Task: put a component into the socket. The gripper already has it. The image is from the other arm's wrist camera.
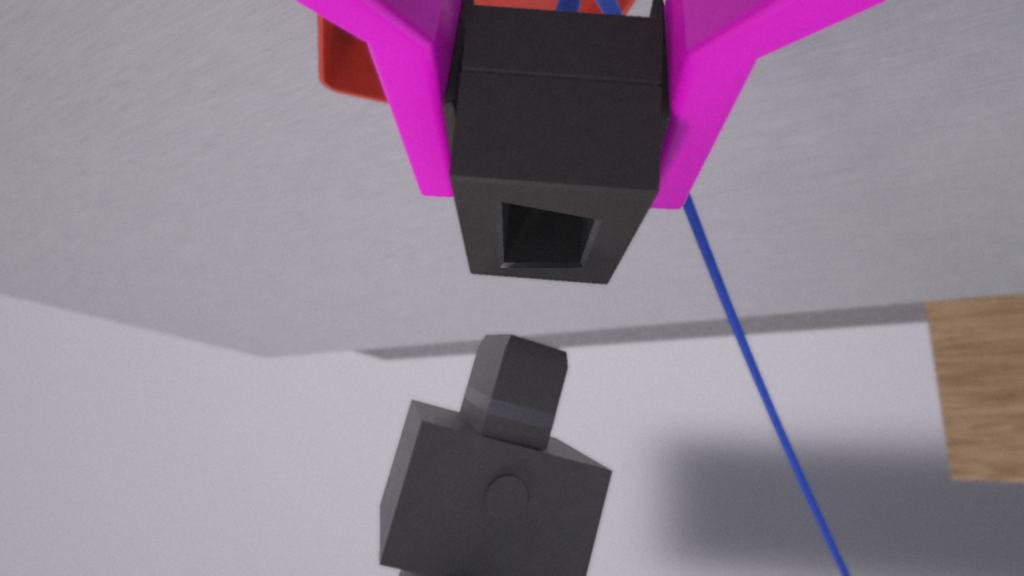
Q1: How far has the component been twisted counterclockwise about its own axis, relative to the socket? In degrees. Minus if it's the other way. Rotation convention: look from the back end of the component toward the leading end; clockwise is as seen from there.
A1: -14

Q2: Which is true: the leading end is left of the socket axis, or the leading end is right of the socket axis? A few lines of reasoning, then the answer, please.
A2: Leading end at [524, 342], socket at [544, 242]
Gap along the axis ≈ 13.5 mm
Pushed straight in, it lands at [531, 253]
Its miss has a component of 12.2 px left
Scale that way ≈ 6.91 px/mm
Offset = 12.2 / 6.91 = 1.8 mm
Answer: left

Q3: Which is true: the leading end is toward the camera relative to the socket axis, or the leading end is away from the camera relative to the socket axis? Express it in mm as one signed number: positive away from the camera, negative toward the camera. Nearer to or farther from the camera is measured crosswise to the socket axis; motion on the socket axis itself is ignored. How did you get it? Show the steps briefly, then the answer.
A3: Leading end at [524, 342], socket at [544, 242]
Gap along the axis ≈ 13.5 mm
Pushed straight in, it lands at [531, 253]
Its miss has a component of 11.1 px away from the camera
Scale that way ≈ 2.3 px/mm
Offset = 11.1 / 2.3 = 4.8 mm
Answer: 4.8

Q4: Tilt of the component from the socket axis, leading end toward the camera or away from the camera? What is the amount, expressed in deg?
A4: toward, 7 deg

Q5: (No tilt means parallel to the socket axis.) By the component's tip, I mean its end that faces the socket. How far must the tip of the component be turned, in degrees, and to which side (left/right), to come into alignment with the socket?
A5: 11 degrees, left
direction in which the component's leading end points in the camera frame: [0.27, -0.95, 0.13]
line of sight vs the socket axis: 70 deg
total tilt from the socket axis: 13 deg
